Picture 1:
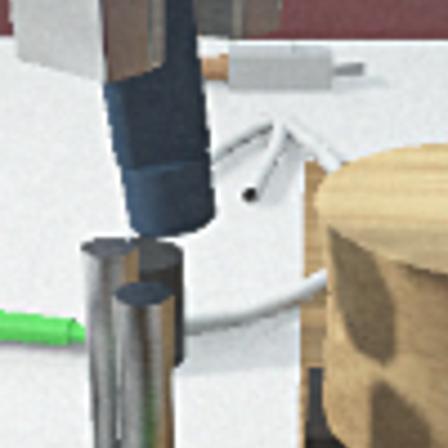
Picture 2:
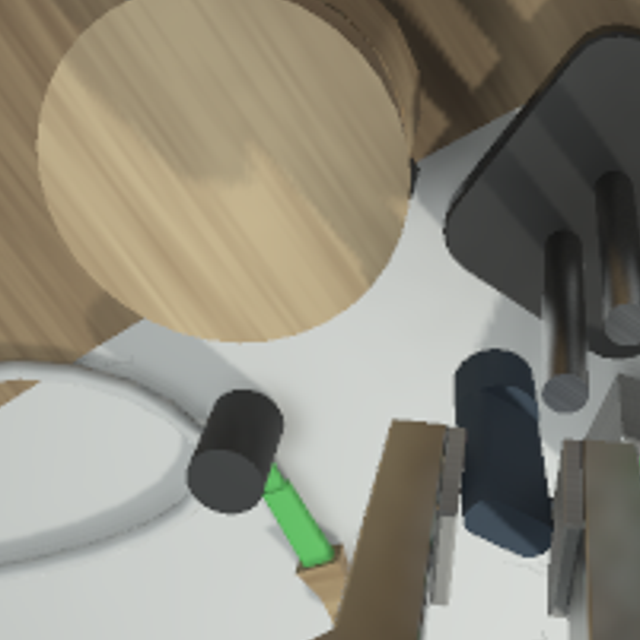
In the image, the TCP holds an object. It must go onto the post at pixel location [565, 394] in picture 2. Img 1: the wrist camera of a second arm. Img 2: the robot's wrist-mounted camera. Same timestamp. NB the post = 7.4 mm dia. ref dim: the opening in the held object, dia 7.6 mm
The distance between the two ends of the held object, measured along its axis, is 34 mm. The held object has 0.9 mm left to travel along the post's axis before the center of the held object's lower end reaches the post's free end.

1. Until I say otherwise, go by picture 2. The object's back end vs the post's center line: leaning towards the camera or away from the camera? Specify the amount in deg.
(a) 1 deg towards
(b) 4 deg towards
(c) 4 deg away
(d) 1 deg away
c

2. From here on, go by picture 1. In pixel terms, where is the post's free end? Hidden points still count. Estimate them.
(108, 247)

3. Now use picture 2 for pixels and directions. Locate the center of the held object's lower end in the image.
(493, 380)

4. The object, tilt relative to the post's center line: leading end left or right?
Left

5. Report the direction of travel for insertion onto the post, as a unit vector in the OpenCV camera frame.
[-0.01, -0.55, 0.84]

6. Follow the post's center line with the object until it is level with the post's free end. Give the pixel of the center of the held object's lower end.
(493, 377)

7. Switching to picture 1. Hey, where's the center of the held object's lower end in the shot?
(172, 219)

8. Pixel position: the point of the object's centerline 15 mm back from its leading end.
(157, 115)

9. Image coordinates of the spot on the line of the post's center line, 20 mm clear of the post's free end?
(101, 99)

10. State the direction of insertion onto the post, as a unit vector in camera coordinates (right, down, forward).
[-0.01, 0.83, 0.55]

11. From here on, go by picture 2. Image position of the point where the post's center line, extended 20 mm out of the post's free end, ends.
(566, 469)

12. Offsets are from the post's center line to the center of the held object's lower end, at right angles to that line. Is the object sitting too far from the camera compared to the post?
No

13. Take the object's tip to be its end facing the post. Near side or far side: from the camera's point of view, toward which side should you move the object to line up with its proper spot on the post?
Far side

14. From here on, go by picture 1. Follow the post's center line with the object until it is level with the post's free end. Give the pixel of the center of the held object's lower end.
(173, 225)

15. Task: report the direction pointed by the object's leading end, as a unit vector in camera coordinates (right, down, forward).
[0.11, 0.80, 0.59]

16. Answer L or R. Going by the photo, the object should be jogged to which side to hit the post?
L

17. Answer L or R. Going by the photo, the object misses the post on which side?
R
